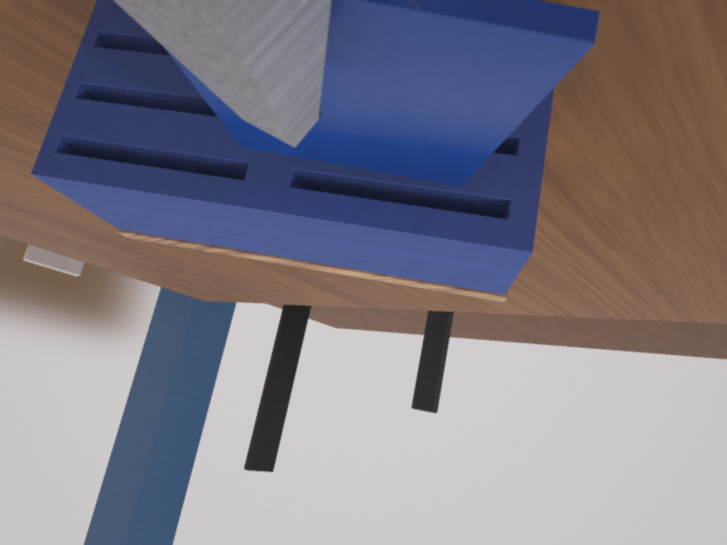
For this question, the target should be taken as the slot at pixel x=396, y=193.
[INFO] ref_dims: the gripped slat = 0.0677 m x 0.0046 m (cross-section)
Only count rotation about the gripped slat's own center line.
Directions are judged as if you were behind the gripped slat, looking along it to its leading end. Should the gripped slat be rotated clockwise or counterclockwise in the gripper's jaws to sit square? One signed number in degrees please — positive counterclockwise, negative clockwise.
-24
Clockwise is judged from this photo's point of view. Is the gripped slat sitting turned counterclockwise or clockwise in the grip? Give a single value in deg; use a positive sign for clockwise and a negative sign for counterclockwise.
-24
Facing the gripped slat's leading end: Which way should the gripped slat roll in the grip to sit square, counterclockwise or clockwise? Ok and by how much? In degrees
24° counterclockwise
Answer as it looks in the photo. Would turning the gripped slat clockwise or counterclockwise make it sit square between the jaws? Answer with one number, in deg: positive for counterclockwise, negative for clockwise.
-24
